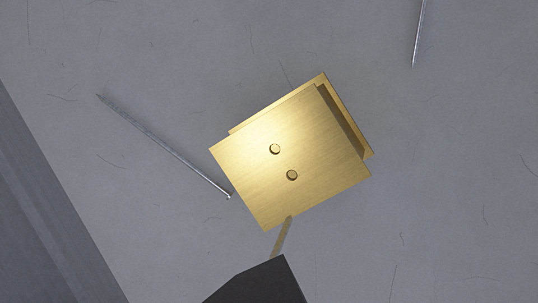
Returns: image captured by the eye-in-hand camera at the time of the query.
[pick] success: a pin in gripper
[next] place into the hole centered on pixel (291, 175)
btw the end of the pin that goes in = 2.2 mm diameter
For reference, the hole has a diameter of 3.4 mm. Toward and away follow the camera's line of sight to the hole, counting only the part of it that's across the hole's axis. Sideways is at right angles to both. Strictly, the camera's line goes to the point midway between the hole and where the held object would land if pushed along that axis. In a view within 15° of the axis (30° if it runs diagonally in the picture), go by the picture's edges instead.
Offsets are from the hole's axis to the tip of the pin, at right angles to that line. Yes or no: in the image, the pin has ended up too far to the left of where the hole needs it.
No
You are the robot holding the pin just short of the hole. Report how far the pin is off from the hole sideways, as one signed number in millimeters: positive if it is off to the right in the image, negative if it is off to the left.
+5.6 mm
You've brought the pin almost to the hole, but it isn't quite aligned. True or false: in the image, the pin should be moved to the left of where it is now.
True
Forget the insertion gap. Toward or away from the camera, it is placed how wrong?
Too far away from the camera
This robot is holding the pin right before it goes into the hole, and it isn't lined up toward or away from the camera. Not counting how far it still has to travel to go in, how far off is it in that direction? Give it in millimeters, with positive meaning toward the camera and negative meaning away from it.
-2.0 mm
